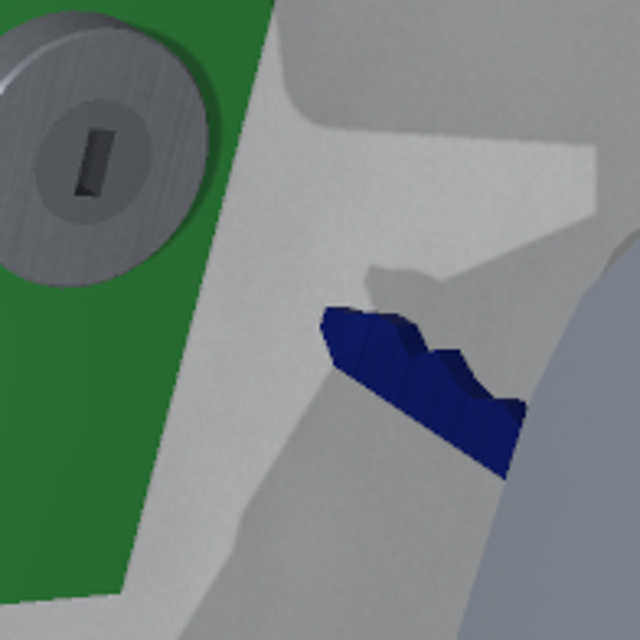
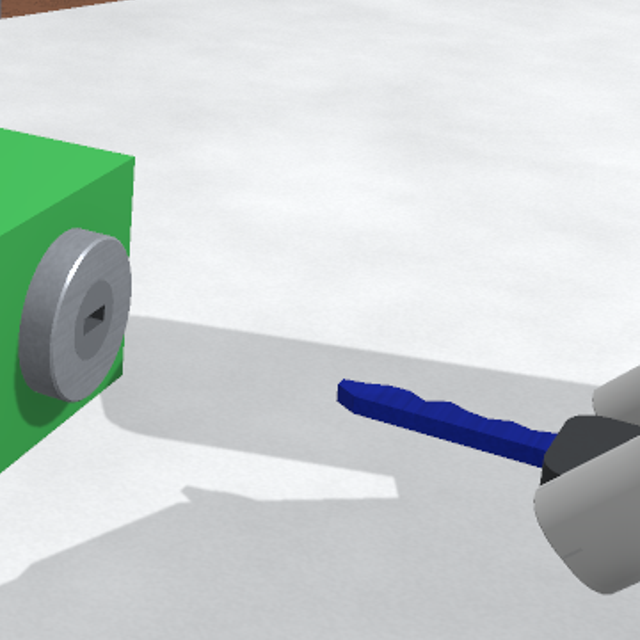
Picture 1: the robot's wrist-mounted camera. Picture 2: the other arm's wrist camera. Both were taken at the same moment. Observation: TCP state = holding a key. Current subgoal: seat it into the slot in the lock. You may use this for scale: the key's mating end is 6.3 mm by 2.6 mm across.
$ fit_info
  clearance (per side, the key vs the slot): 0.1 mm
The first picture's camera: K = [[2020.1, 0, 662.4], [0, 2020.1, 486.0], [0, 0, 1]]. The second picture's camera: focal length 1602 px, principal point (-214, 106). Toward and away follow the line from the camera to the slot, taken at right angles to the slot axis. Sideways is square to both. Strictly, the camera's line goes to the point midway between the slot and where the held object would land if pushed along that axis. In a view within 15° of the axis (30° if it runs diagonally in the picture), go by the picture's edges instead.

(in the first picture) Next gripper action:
It's lined up and straight, so slide it straight in.
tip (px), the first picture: (334, 317)
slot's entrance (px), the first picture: (94, 162)
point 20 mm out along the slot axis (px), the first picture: (216, 241)
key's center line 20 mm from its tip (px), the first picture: (489, 417)
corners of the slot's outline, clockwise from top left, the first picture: (89, 127), (115, 130), (99, 197), (73, 195)
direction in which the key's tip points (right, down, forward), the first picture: [-0.70, -0.44, 0.57]
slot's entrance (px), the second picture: (94, 320)
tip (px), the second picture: (339, 389)
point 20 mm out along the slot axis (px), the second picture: (220, 355)
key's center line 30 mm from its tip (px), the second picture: (577, 457)
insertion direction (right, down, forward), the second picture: [-0.79, -0.18, 0.59]
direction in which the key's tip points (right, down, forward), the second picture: [-0.79, -0.18, 0.59]
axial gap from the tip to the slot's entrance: 37.1 mm
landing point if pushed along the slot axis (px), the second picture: (94, 320)
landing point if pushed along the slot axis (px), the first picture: (95, 162)
